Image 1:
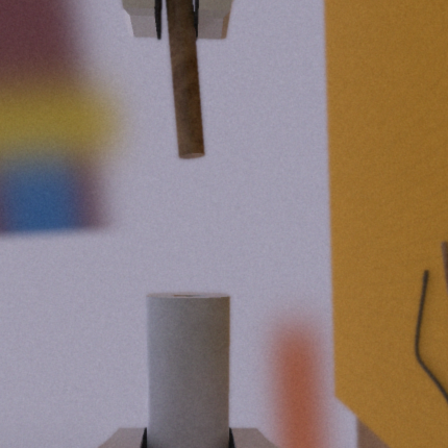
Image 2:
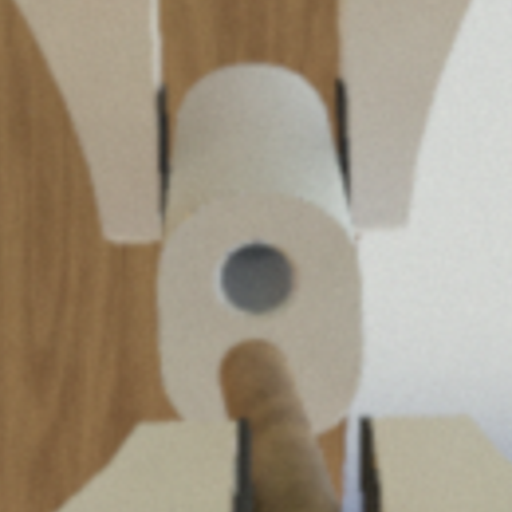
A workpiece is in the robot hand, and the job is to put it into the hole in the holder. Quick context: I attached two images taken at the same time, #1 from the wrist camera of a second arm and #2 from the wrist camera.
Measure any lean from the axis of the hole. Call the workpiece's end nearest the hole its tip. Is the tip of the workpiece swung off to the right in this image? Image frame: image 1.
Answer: Yes.
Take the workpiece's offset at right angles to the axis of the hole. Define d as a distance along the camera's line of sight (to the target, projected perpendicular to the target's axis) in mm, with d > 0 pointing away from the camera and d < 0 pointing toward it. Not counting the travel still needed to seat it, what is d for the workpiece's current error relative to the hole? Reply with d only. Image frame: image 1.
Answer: -1.4
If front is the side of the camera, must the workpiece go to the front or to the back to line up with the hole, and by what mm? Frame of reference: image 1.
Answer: To the back, 1.4 mm.
